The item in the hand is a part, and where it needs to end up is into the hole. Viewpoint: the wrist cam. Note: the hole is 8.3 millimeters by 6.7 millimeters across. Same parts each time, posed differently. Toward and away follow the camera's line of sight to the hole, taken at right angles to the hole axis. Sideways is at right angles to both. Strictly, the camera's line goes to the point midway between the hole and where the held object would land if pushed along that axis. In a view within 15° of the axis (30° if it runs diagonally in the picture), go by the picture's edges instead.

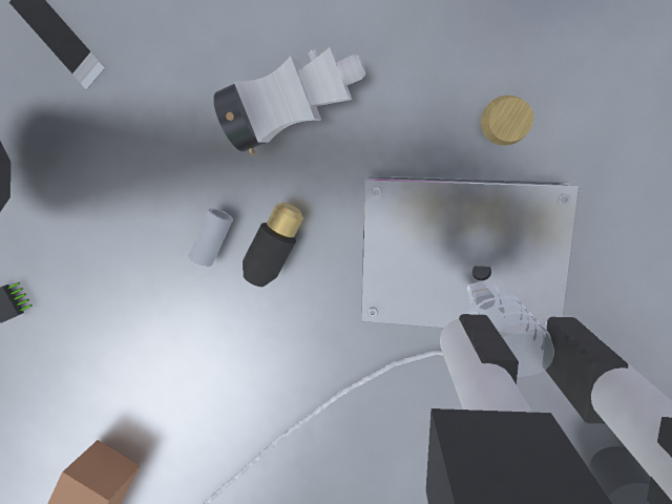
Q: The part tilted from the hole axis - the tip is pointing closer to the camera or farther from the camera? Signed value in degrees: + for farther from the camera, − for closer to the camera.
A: -3

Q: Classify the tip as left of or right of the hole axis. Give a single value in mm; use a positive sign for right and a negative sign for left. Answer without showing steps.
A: -4.3

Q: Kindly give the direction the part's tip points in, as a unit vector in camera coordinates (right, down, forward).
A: [0.04, -0.23, 0.97]

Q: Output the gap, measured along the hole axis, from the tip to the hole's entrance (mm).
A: 8.4 mm

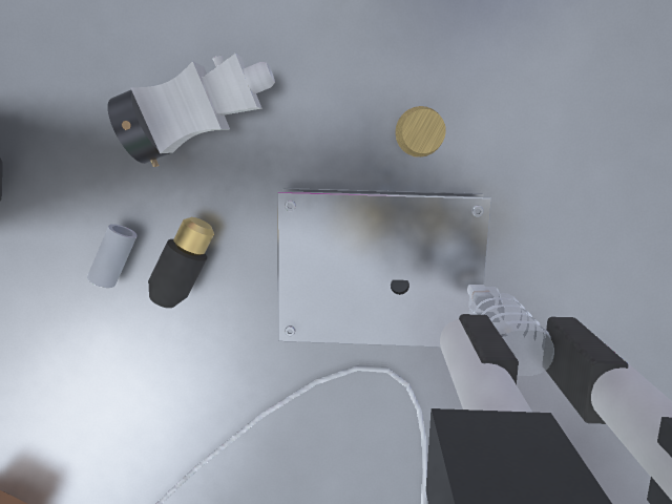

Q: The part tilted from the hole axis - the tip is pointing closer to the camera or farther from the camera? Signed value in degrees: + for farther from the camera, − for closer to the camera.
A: 0

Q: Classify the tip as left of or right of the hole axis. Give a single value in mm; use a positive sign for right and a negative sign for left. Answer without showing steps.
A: 28.1

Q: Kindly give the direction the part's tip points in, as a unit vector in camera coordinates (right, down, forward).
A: [0.04, -0.21, 0.98]

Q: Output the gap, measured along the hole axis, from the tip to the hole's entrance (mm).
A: 0.9 mm

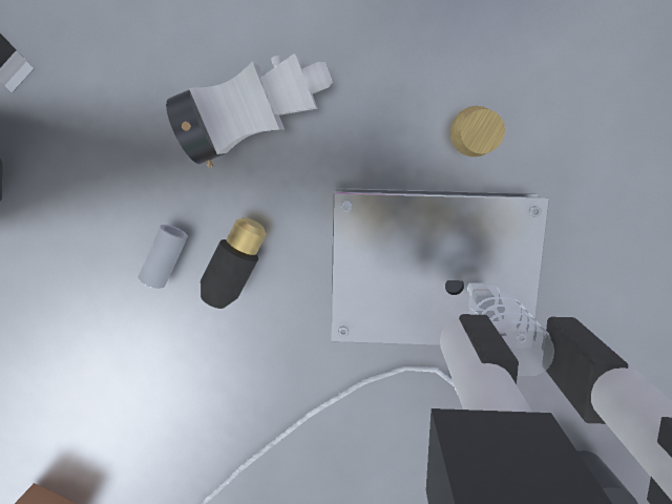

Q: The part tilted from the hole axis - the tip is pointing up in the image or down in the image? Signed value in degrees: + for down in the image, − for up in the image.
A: 0

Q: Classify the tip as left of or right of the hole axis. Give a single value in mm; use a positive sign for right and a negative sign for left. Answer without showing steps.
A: 8.8

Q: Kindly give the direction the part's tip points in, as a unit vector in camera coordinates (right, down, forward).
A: [0.04, -0.23, 0.97]

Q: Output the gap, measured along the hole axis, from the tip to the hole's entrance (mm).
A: 1.4 mm

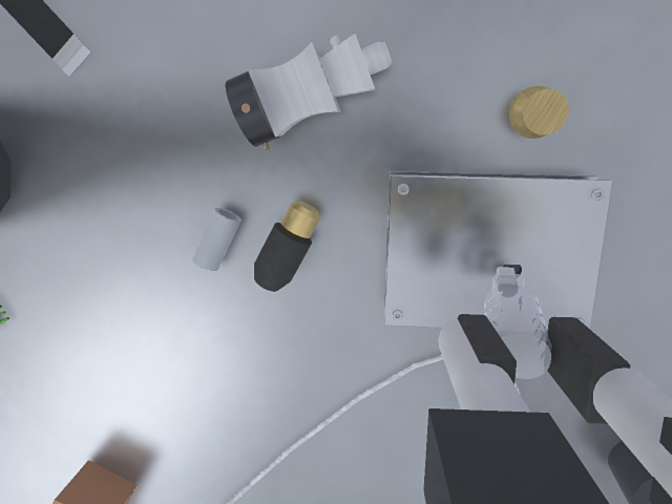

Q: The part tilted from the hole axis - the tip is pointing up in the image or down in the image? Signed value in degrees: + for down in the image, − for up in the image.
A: -6

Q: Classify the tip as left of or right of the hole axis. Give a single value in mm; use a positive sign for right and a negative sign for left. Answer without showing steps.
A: -3.4

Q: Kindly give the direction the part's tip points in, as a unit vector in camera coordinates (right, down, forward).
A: [0.23, -0.35, 0.91]

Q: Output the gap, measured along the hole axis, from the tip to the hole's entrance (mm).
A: 2.8 mm

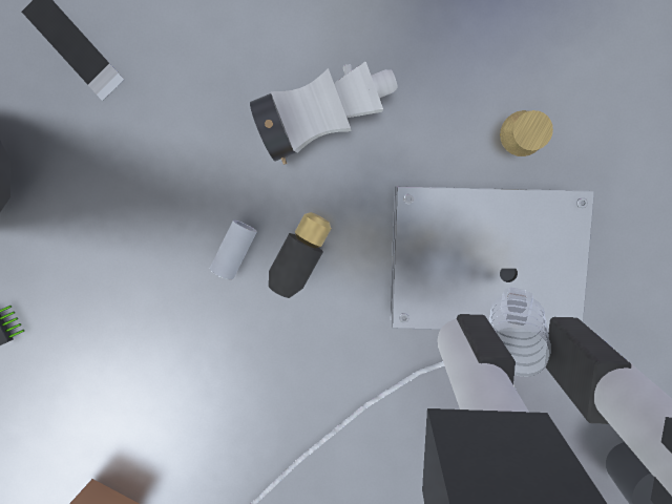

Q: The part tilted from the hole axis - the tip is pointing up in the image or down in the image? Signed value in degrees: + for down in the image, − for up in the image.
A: -4

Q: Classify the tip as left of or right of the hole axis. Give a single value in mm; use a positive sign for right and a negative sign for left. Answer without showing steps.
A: -2.6

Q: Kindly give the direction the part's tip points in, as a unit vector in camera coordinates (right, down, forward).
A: [0.32, -0.19, 0.93]

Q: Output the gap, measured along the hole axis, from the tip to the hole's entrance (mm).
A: 21.4 mm

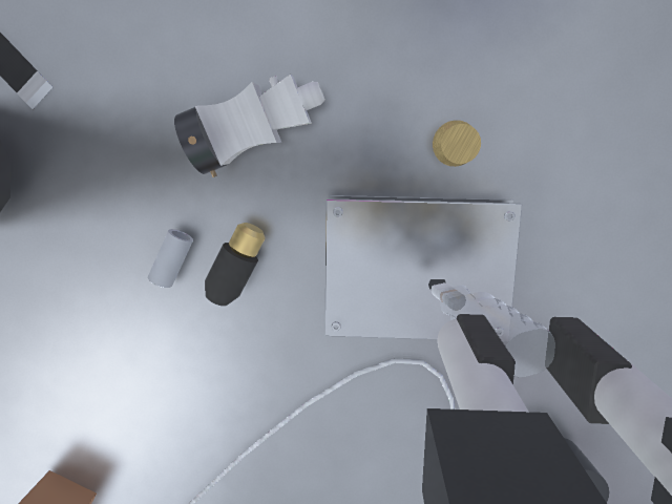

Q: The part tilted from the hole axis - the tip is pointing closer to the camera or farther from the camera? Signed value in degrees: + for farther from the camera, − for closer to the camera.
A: -8

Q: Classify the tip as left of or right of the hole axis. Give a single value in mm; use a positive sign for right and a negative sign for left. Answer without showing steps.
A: -0.2

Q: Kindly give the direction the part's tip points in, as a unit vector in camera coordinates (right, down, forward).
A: [-0.23, -0.22, 0.95]

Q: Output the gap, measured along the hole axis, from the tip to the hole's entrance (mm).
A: 23.2 mm

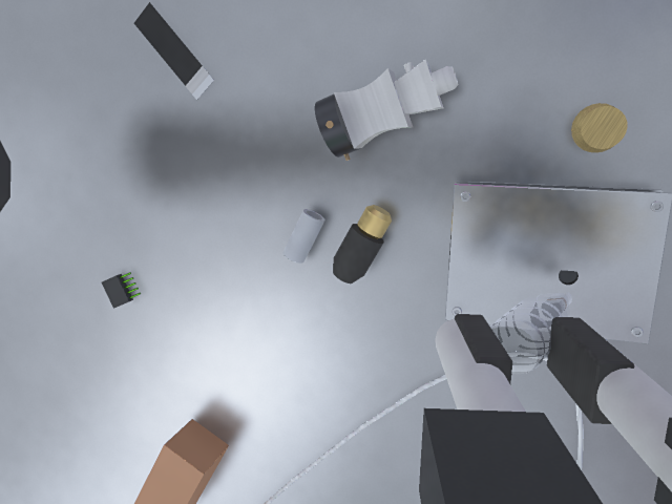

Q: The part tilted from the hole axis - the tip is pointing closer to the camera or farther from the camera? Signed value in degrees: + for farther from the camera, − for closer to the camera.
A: 10

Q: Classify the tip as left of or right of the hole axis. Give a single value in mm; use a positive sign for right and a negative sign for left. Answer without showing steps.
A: -5.7

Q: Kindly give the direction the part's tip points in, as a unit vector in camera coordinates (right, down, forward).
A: [0.59, -0.16, 0.79]

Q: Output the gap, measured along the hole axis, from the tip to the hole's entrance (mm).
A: 25.3 mm

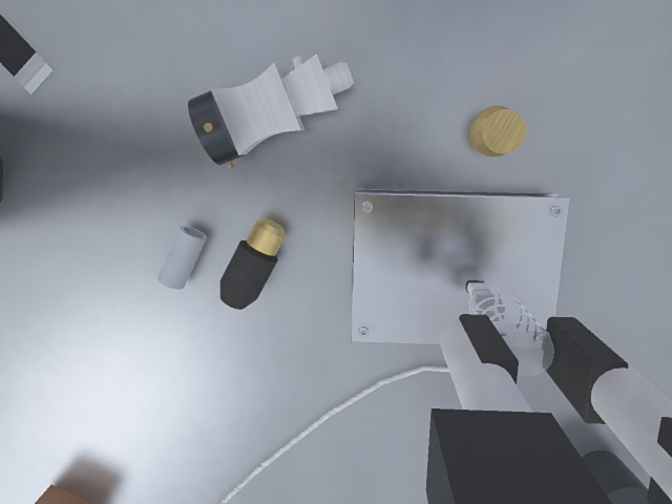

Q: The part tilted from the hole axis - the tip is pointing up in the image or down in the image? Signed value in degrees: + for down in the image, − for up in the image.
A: 0

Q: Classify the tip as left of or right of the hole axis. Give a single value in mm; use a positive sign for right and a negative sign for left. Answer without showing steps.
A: 0.0

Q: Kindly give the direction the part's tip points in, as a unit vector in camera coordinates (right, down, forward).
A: [0.04, -0.23, 0.97]

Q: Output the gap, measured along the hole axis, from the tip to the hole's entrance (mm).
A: 1.8 mm
